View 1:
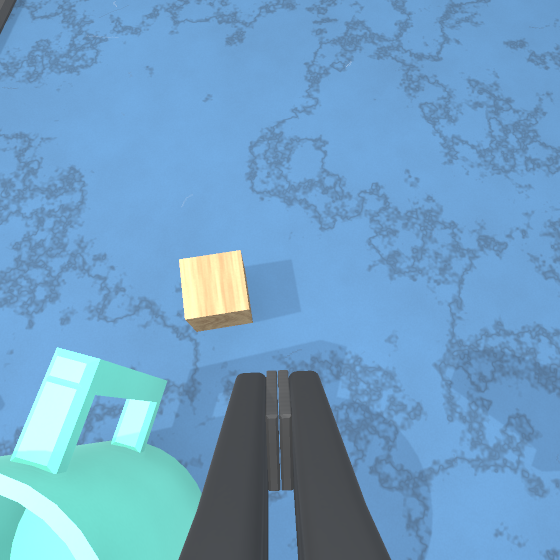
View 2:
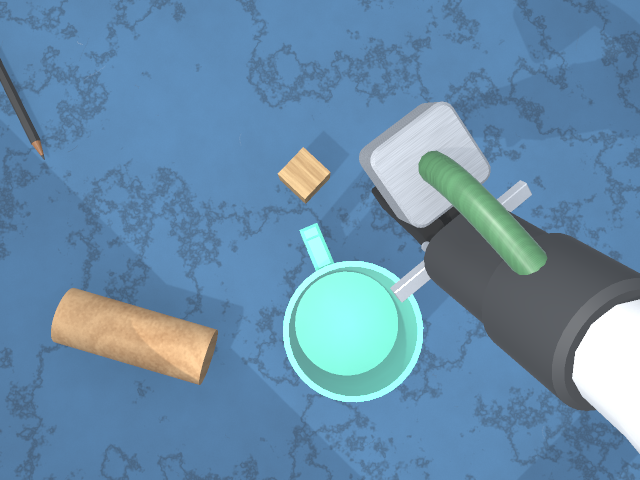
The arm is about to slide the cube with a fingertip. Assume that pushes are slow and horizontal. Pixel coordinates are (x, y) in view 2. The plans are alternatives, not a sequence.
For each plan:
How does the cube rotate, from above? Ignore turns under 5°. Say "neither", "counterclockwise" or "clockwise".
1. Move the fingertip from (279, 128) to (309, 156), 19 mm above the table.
clockwise
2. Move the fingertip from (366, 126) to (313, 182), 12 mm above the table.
clockwise
